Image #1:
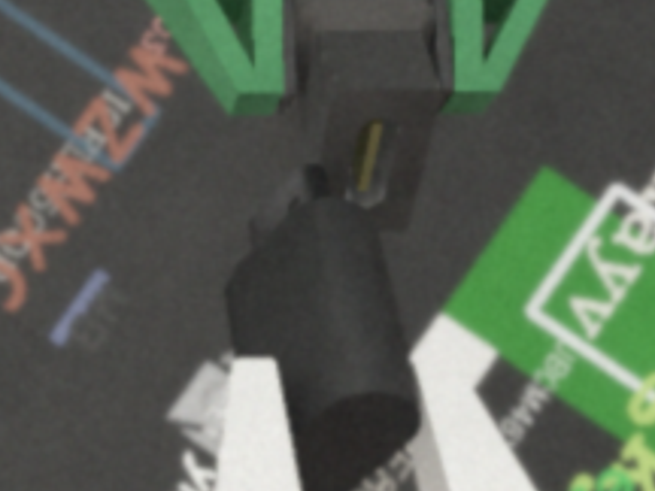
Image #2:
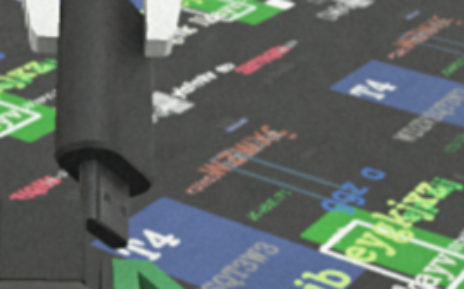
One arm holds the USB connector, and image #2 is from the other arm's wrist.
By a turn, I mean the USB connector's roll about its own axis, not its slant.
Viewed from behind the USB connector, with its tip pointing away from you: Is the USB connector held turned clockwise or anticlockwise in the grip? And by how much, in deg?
clockwise, 30°
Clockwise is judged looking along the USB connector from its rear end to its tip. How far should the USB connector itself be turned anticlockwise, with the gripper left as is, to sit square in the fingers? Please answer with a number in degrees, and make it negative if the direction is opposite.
30
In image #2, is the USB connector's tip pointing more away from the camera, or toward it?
toward
